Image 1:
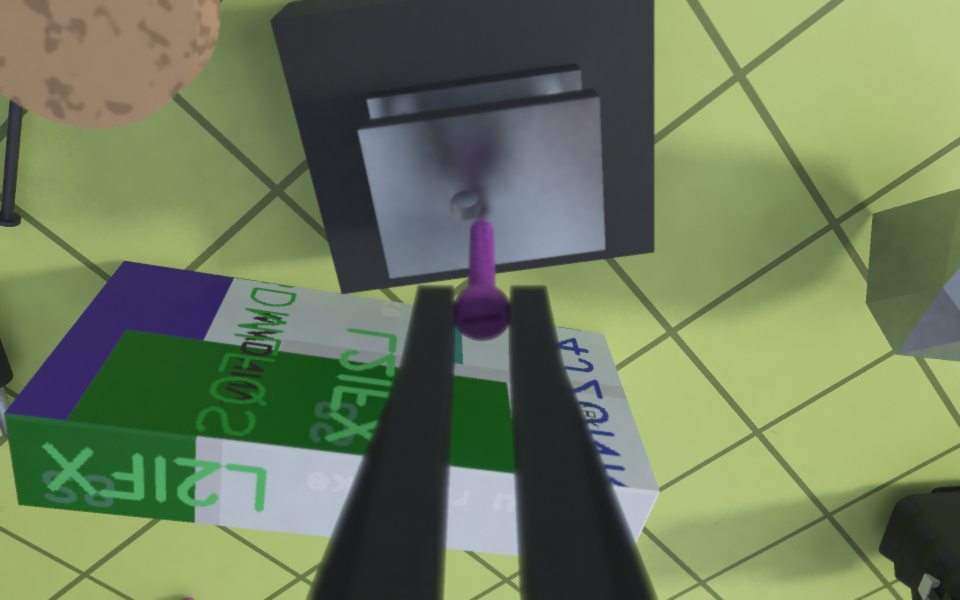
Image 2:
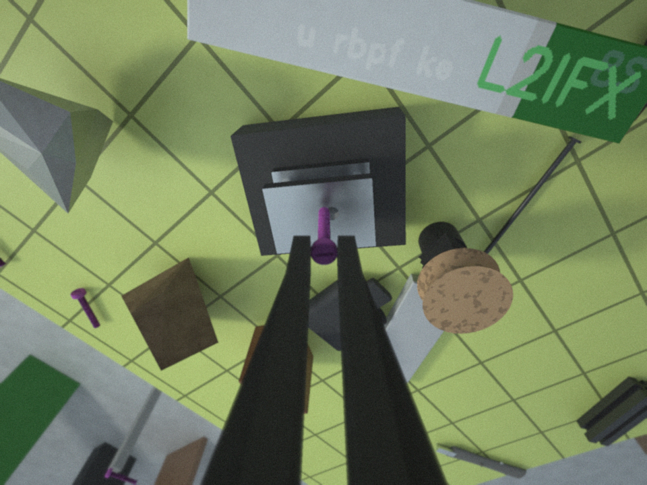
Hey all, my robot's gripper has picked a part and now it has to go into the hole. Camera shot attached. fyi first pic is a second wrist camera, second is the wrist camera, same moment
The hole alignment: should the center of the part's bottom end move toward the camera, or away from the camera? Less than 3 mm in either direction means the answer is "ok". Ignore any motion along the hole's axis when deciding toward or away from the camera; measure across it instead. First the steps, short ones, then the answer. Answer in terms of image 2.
Image 2: leading end at x=324, y=211, hole at x=331, y=213
Image 1: leading end at x=481, y=229, hole at x=465, y=205
Let g be the gap along the axis, d the offset away from image 2's camera, and s the offset to the right in image 2
s ≈ -2.7 mm
In image 2 it looks -0.5 mm out along the axis: 0.44 g + 0.9 d + 0.02 s = -0.5
In image 1 it looks 4.2 mm out along the axis: 0.4 g - 0.91 d - 0.14 s = 4.2
Solving: g = 4.0 mm, d = -2.4 mm
Answer: ok
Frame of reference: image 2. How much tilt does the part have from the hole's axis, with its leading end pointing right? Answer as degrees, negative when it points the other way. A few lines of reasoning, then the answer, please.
Leading end at x=324, y=211
20 mm back along its center line: x=324, y=241
If it were straight, that would be at x=320, y=240
The difference has a component of 3.5 px right
At about 3.35 px/mm, that's 3.5 / 3.35 = 1.0 mm
Its back end leans asin(1.0 / 20) = 3° that way, so its leading end points left
Answer: -3
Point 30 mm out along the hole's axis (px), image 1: x=473, y=296
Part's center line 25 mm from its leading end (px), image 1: x=481, y=308
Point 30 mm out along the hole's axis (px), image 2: x=328, y=259
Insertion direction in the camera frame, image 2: [0.05, -0.52, 0.85]
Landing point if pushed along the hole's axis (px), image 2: x=324, y=206
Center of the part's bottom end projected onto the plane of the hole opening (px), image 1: x=480, y=219
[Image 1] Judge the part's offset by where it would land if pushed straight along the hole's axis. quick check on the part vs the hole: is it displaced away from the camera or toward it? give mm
away from the camera, 2.8 mm
